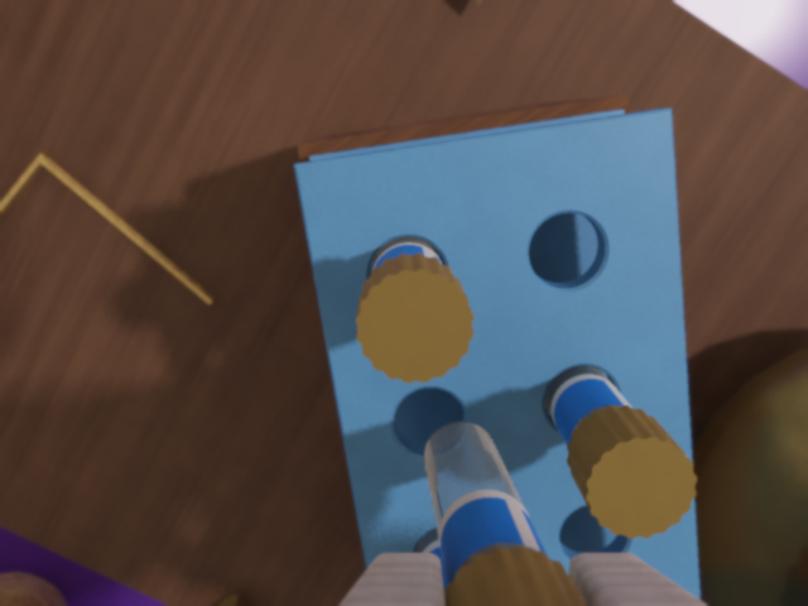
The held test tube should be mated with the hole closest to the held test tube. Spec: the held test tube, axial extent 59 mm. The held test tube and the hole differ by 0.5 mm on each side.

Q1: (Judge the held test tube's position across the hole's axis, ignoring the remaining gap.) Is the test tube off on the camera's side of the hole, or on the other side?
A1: the other side
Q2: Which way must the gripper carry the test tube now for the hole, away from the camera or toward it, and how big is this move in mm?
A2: Toward the camera, 2.7 mm.
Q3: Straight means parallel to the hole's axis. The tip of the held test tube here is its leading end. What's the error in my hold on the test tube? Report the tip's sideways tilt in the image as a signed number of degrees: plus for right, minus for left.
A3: -2°
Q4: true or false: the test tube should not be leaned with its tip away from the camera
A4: true
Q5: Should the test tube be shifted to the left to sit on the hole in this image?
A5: Yes
